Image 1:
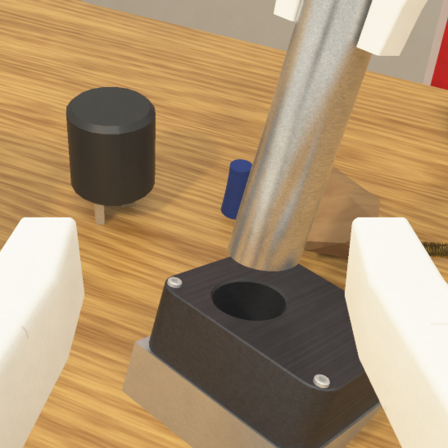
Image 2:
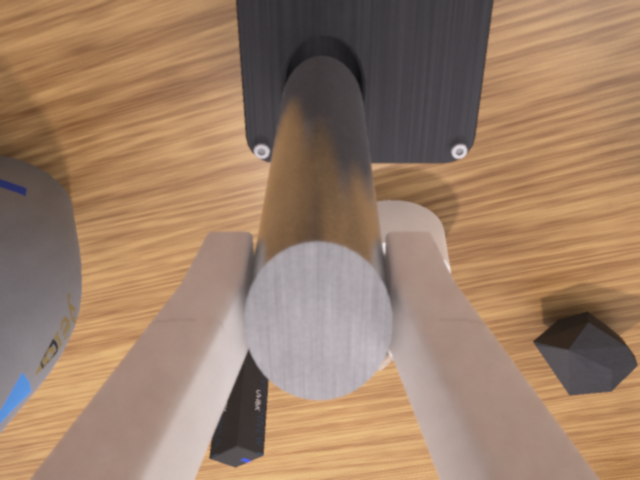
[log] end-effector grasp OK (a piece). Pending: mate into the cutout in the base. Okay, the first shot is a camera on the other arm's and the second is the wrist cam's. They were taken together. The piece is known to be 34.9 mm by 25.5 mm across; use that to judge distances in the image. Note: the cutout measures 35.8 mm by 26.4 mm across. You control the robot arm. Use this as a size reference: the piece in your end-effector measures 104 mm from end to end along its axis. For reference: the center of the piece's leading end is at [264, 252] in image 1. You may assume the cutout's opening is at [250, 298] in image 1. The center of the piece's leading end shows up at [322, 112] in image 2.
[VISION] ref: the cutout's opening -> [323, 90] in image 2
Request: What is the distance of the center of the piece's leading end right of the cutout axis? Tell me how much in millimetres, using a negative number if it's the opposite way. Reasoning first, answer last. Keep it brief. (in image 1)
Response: Tip at [264, 252], cutout at [250, 298]
Gap along the axis ≈ 20.6 mm
Pushed straight in, it lands at [249, 298]
Its miss has a component of 1.0 px left
Scale that way ≈ 2.54 px/mm
Offset = 1.0 / 2.54 = 0.4 mm
=> -0.4
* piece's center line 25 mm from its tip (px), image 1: [283, 194]
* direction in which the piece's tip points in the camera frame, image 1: [-0.26, 0.87, 0.41]
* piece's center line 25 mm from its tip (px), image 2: [321, 144]
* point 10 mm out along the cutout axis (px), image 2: [323, 100]
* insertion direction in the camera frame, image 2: [0.00, -0.53, 0.85]
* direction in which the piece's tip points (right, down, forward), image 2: [0.00, -0.53, 0.84]
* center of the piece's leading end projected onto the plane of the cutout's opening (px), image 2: [322, 90]
